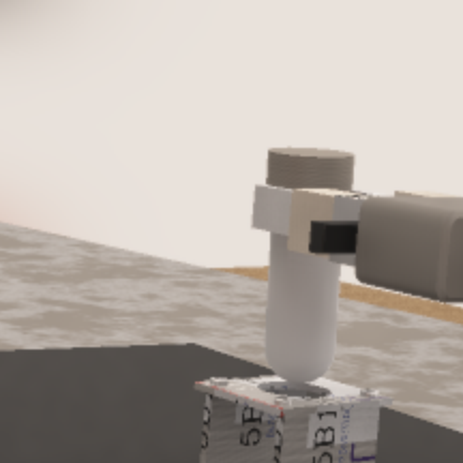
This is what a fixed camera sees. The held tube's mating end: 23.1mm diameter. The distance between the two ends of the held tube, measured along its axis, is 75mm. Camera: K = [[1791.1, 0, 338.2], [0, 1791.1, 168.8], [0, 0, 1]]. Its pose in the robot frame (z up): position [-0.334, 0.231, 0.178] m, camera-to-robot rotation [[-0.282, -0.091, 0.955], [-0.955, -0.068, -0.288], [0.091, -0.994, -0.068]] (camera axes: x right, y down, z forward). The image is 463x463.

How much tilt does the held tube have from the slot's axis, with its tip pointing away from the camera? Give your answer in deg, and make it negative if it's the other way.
2
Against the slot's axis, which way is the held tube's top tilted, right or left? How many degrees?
2° left
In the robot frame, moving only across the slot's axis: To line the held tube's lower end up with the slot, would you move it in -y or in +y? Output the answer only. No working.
+y
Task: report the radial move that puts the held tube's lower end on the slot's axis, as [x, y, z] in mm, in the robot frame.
[-2.0, 1.5, 0.0]
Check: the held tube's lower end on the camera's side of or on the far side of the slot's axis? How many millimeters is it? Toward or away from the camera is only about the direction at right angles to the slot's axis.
Hard to tell from this view: somewhere between 1 mm to the camera's side and 14 mm to the far side. I'd look again from closer, or from another side.
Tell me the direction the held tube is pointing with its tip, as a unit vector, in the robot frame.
[0.03, -0.04, -1.00]
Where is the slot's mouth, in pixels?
(294, 389)
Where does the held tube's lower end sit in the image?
(298, 382)
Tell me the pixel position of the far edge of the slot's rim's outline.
(295, 382)
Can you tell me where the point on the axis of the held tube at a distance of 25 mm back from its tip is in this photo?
(302, 305)
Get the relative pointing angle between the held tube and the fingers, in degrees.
89
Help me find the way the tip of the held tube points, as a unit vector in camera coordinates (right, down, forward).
[-0.06, 0.99, 0.11]
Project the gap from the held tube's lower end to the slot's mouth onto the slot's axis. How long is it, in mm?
2 mm
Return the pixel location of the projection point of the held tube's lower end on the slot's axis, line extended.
(295, 383)
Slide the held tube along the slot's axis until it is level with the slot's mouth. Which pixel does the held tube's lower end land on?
(297, 388)
